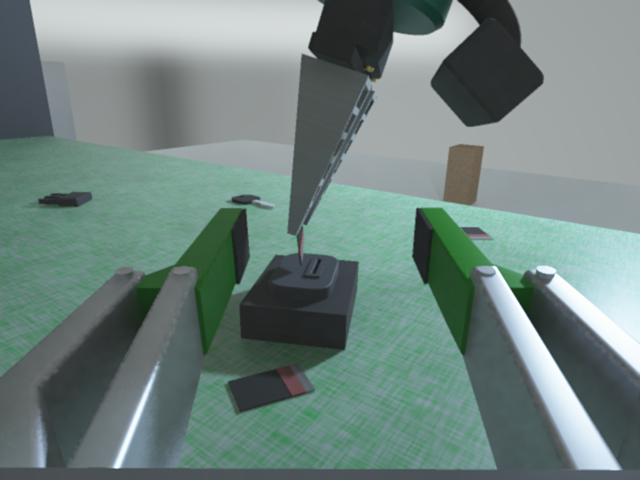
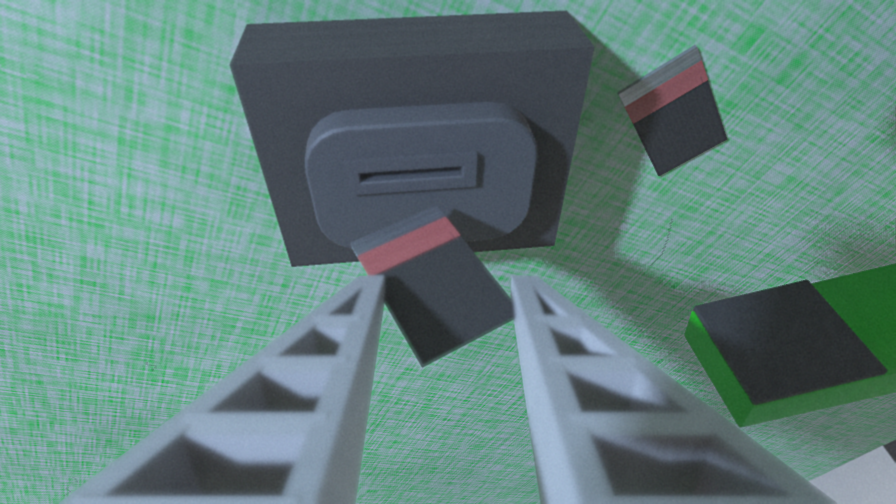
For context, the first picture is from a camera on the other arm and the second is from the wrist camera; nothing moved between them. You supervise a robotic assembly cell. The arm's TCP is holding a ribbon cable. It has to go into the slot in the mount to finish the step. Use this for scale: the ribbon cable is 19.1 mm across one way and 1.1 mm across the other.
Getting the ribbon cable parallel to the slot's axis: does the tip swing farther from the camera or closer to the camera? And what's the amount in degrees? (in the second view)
Farther, 1°
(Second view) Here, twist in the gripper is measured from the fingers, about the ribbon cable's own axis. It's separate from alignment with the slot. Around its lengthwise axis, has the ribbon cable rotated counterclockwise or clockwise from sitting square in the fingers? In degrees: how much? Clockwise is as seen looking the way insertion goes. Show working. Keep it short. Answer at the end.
Across its tip, its midline runs from [350, 244] to [436, 207]
Square in the fingers, that would run from [349, 241] to [436, 210]
So it's rolled about 5° counterclockwise
Answer: Counterclockwise, 5°
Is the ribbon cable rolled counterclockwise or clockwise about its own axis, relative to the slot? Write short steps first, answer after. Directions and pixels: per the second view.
Across its tip, its midline runs from [350, 244] to [436, 207]
Matched to the slot, that would run from [349, 241] to [436, 210]
So it's rolled about 6° counterclockwise
Answer: Counterclockwise
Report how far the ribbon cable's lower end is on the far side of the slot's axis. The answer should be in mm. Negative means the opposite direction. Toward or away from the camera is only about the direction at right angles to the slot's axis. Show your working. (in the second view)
The second view: tip at [394, 225], slot at [411, 175]
The first view: tip at [302, 253], slot at [316, 265]
Let g be the gap along the axis, d the offset away from the second view's camera, and s the offset to the right in the second view
s ≈ -4.2 mm
In the second view it looks 9.6 mm out along the axis: 0.59 g + 0.81 d + 0.03 s = 9.6
In the first view it looks 6.8 mm out along the axis: 0.92 g + 0.06 d - 0.39 s = 6.8
Solving: g = 5.1 mm, d = 8.3 mm
Answer: 8.3
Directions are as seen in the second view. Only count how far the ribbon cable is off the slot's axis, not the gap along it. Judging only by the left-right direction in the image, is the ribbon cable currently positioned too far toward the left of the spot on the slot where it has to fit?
Yes
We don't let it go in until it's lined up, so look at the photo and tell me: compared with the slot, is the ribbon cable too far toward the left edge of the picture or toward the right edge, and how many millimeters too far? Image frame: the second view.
Toward the left edge, 4.2 mm
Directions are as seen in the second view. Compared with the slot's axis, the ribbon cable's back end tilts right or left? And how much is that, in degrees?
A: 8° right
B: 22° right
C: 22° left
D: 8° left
B
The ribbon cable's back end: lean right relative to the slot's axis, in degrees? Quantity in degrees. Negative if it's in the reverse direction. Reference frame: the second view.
22
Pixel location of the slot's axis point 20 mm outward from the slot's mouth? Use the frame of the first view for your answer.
[316, 230]
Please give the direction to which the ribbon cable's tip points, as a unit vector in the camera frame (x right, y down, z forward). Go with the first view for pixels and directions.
[0.07, 0.75, 0.66]
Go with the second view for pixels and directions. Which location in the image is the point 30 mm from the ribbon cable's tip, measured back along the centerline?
[470, 334]
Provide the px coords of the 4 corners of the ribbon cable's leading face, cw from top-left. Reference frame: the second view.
[350, 242], [436, 205], [436, 209], [351, 246]
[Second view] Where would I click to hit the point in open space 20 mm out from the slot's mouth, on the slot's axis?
[419, 245]
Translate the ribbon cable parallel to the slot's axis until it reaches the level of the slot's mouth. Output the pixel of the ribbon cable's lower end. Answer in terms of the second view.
[393, 209]
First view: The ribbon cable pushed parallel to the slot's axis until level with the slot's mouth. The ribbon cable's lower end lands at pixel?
[302, 261]
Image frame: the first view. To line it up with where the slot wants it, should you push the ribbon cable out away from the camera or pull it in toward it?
Pull in
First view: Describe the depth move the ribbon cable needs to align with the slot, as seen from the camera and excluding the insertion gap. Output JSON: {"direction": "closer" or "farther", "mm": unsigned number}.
{"direction": "closer", "mm": 5.7}
